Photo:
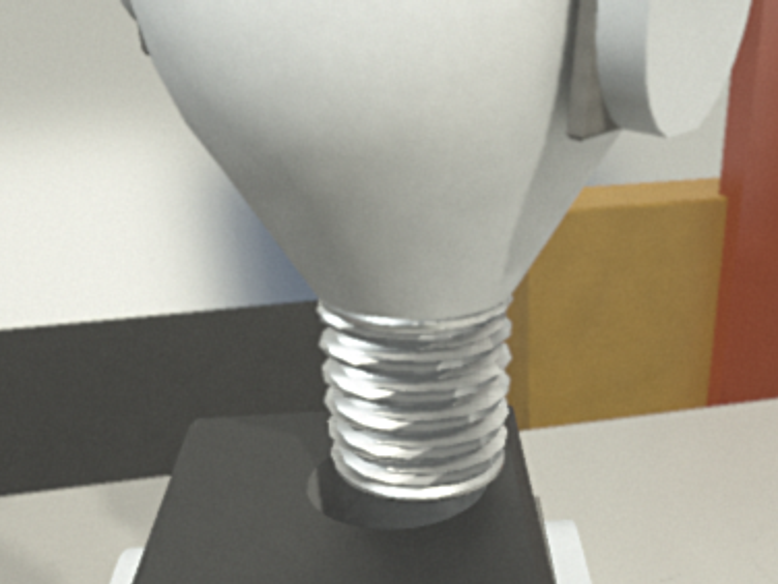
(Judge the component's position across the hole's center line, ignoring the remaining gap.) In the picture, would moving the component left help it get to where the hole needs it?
Yes
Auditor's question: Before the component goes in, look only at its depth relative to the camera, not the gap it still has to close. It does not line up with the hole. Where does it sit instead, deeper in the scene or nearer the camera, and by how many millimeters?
Nearer the camera, 1.8 mm
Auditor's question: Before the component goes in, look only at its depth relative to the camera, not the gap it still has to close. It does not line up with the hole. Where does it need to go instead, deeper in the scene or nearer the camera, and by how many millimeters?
Deeper in the scene, 1.8 mm
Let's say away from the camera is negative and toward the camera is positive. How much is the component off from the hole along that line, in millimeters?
+1.8 mm
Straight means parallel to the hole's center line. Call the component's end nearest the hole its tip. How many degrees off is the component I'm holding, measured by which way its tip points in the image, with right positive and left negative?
-2°
